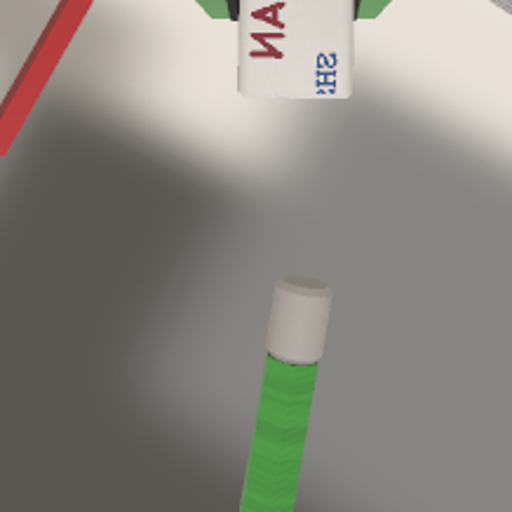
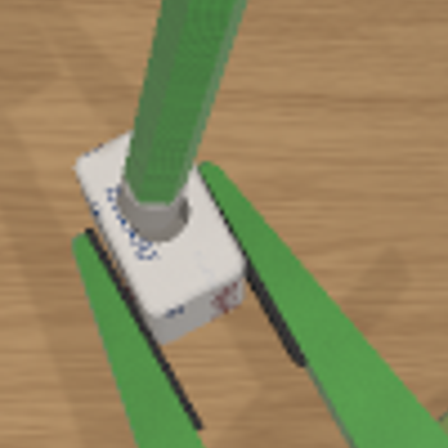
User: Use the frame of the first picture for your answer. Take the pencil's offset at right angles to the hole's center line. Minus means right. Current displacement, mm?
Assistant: -3 mm
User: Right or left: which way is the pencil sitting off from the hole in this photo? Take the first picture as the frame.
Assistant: right
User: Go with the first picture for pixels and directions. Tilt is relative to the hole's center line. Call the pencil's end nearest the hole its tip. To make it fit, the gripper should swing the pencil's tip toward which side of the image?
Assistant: Left
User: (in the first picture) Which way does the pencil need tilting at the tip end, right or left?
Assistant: Left
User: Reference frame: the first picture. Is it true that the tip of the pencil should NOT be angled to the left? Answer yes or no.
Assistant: no
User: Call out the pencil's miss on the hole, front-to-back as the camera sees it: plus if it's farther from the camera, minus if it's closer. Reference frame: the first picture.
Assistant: -5 mm
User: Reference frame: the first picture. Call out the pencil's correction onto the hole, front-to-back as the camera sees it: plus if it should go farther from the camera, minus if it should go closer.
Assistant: +5 mm
